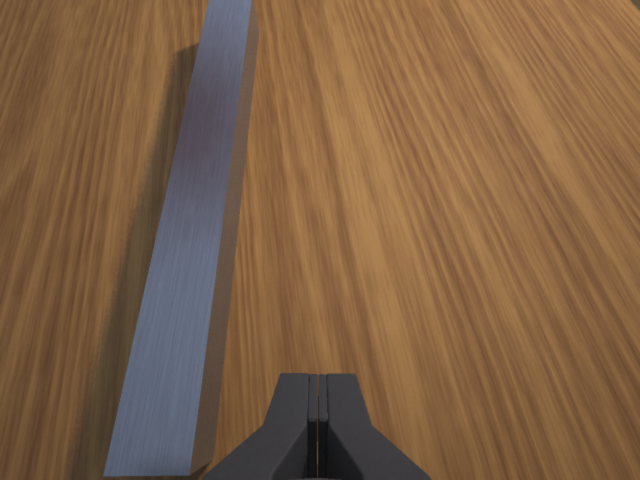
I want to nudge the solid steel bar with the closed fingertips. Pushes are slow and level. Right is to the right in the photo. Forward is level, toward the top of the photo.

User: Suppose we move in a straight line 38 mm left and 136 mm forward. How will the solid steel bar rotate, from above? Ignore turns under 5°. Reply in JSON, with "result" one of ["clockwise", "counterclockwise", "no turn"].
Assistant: {"result": "no turn"}
